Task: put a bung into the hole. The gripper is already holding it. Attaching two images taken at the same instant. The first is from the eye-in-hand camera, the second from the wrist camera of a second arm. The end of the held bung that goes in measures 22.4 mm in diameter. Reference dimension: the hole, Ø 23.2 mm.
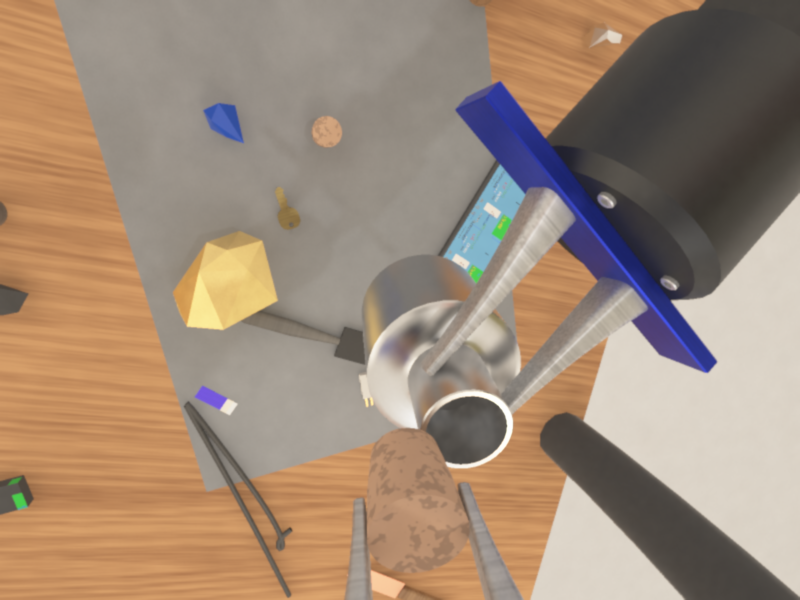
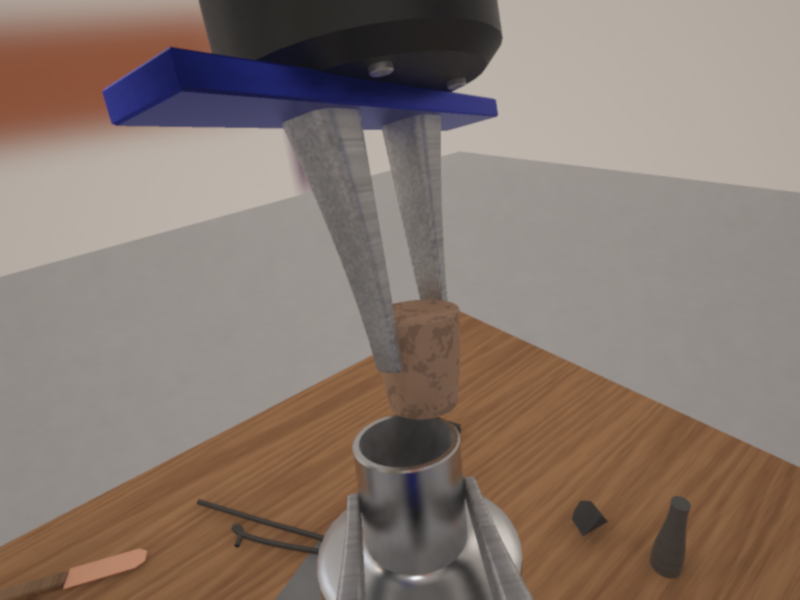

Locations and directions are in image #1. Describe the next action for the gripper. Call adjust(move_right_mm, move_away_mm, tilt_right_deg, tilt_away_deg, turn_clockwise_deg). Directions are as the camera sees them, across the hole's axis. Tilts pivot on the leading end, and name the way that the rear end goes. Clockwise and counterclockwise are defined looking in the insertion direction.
adjust(18.6, -2.5, 0, 0, 0)
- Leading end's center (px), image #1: (404, 456)
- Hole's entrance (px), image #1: (467, 431)
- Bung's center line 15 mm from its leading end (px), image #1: (411, 496)
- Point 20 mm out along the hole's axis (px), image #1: (487, 484)
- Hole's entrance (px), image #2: (405, 438)
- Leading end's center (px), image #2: (423, 402)
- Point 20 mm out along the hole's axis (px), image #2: (397, 363)
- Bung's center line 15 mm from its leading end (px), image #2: (418, 352)
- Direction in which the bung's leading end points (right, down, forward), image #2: [0.11, 0.96, 0.25]
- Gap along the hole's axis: 0 mm
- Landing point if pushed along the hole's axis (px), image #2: (423, 402)
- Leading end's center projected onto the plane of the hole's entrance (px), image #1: (404, 455)
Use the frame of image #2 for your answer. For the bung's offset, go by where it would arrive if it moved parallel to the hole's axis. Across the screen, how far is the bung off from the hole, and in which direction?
6 mm to the right
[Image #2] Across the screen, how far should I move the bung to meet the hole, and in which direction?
6 mm to the left
